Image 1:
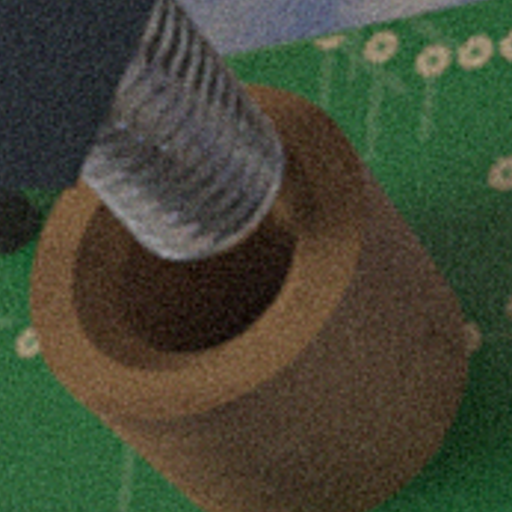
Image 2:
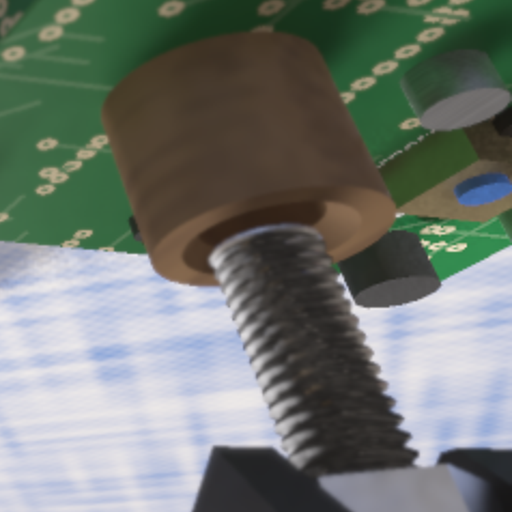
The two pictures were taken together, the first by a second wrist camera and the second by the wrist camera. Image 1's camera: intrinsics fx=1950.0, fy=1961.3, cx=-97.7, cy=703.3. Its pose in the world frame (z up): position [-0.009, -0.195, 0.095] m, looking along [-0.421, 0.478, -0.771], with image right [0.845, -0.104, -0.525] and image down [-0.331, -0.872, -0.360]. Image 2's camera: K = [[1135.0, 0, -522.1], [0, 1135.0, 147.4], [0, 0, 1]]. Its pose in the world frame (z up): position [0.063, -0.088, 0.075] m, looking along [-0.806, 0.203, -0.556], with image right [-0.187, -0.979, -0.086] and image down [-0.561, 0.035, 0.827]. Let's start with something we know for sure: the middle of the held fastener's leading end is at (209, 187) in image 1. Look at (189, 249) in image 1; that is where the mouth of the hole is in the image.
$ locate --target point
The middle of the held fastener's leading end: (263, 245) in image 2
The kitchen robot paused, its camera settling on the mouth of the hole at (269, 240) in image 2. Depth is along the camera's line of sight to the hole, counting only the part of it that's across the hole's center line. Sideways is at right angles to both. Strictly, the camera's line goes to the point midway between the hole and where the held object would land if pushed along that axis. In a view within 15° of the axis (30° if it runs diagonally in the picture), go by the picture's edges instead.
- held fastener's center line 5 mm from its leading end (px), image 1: (163, 132)
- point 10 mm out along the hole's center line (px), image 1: (93, 140)
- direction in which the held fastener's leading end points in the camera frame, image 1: [0.54, 0.29, 0.79]
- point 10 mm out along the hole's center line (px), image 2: (316, 353)
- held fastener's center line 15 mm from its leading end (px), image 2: (338, 426)
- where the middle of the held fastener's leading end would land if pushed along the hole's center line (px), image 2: (256, 230)
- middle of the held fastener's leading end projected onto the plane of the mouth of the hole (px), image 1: (221, 203)
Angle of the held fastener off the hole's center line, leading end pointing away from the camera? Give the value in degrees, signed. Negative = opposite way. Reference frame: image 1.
0
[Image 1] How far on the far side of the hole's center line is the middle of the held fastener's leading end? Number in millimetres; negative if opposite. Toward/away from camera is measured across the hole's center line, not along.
1
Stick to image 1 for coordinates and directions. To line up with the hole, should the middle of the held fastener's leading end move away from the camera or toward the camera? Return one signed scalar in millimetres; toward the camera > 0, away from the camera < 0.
1
